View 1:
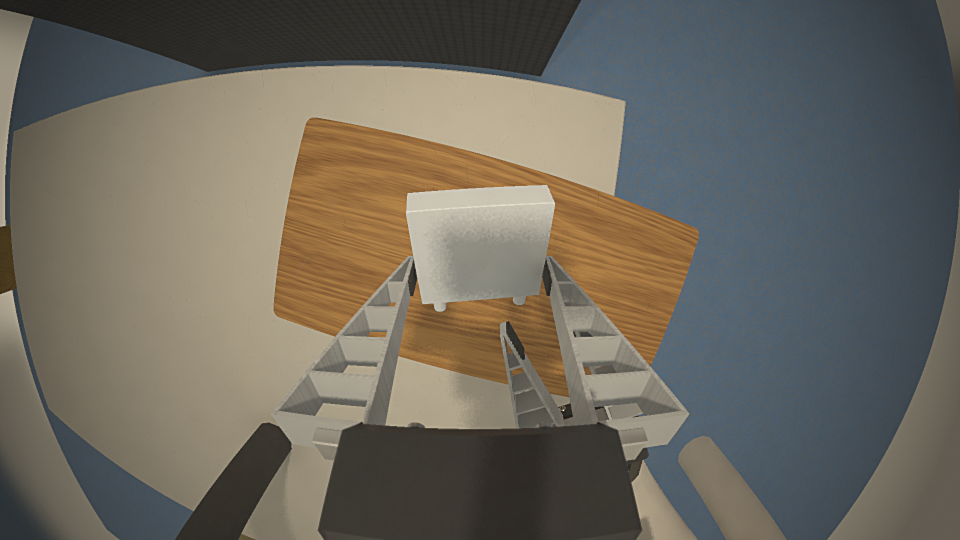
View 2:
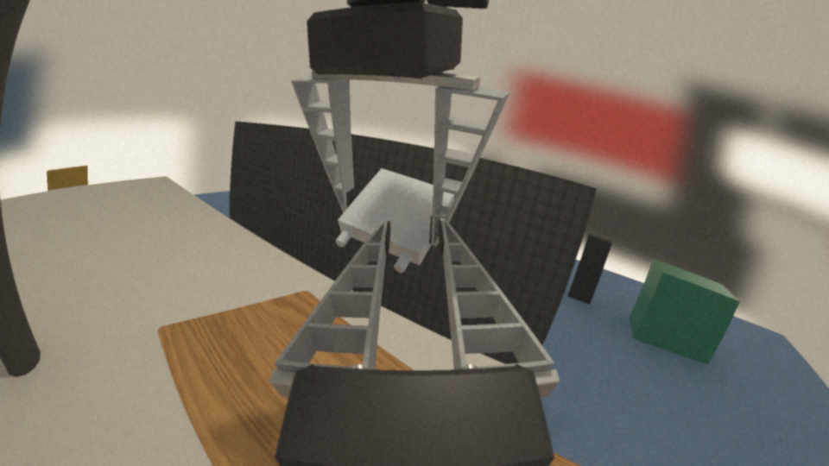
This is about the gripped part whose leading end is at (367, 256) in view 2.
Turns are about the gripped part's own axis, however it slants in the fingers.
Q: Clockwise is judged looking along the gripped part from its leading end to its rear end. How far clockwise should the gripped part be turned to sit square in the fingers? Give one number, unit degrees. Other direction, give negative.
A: -6
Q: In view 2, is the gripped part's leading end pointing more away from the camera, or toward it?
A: Toward
